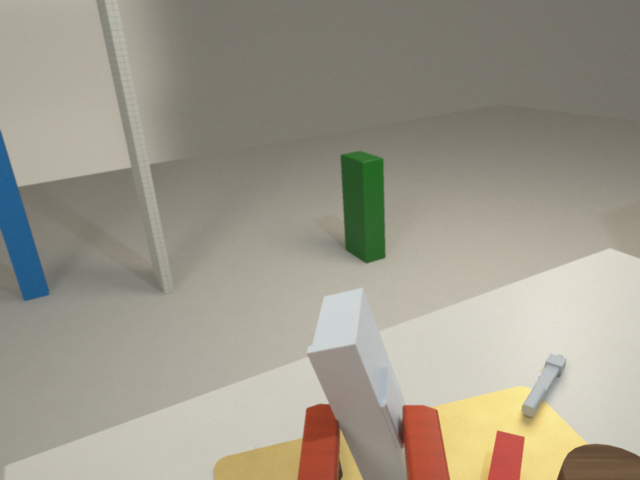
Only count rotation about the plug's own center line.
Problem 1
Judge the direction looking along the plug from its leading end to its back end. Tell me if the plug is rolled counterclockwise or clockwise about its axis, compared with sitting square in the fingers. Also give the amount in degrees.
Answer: 17° clockwise
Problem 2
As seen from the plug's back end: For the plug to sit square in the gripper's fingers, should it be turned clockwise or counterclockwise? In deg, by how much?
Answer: 17° clockwise
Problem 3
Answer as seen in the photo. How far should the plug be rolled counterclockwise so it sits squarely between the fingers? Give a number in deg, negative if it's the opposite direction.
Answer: -17
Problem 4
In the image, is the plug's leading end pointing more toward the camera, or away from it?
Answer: Away
